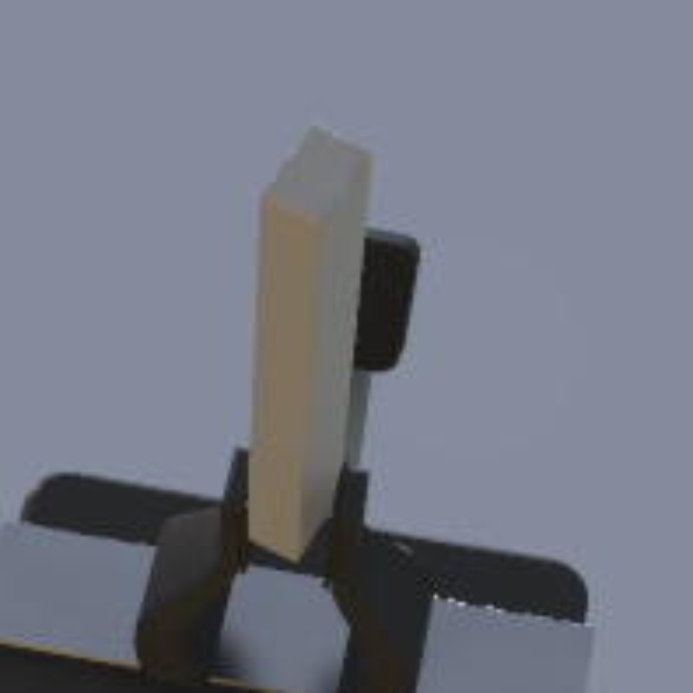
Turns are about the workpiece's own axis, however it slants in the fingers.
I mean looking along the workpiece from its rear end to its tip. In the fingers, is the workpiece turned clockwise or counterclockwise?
counterclockwise
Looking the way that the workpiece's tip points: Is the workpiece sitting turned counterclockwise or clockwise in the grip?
counterclockwise
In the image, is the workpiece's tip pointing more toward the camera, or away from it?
toward
